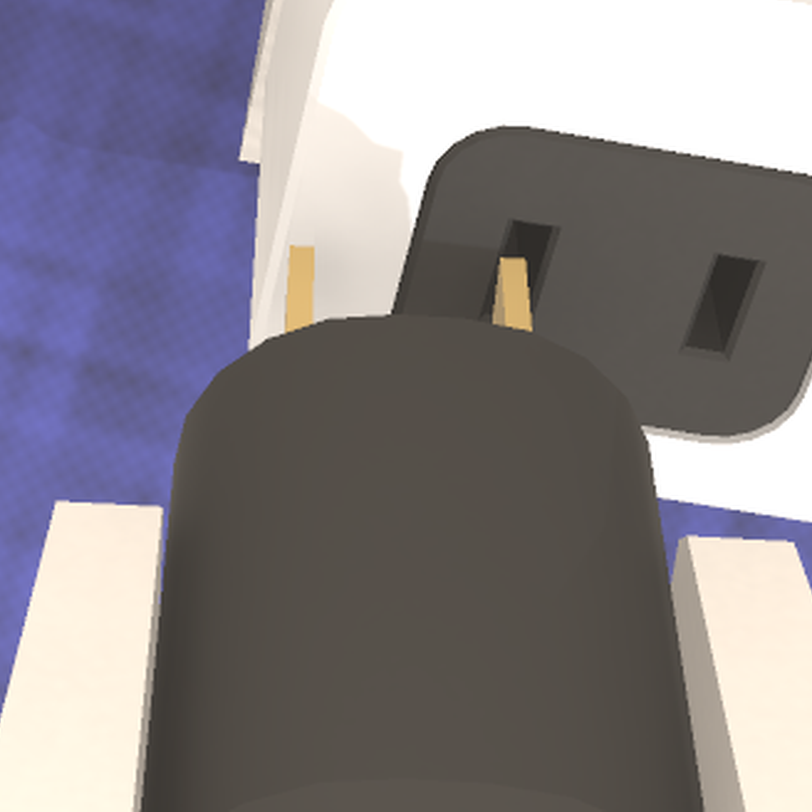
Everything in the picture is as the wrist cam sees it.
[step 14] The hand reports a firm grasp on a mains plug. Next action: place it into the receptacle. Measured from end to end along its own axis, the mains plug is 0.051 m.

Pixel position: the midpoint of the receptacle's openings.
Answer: (620, 291)
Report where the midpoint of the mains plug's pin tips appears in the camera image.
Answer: (403, 289)
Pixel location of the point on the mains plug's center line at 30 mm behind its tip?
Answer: (412, 658)
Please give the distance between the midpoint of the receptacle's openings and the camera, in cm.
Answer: 14.8 cm
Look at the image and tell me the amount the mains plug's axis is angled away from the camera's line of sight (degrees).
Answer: 38°
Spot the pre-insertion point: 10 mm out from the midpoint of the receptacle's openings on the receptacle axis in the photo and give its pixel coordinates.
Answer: (636, 400)
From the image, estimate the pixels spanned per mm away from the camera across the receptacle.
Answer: 12.9
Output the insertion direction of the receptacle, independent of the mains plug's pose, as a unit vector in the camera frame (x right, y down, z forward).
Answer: [0.04, -0.54, 0.84]
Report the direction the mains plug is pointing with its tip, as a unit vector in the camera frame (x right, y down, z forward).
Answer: [0.04, -0.54, 0.84]
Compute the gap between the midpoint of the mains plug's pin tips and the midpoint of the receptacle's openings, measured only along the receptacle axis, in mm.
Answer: 0 mm
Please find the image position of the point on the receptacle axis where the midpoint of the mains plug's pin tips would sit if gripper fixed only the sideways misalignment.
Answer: (621, 295)
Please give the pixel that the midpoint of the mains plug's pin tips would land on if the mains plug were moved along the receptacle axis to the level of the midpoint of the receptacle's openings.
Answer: (403, 286)
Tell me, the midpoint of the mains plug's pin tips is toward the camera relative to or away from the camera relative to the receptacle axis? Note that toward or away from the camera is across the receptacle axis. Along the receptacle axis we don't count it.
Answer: Toward
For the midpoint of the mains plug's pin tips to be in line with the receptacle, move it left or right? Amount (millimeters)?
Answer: Right, 13 mm
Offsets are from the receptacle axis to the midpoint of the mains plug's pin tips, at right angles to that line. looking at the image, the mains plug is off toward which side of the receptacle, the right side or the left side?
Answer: the left side
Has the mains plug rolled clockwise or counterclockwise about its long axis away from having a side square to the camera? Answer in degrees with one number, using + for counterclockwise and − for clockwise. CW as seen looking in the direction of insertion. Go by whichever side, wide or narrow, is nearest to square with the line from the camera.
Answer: -6
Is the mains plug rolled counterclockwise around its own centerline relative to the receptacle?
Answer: Yes
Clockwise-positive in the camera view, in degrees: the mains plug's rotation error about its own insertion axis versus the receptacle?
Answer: -8°
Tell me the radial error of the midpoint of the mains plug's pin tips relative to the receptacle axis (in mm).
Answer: 13 mm
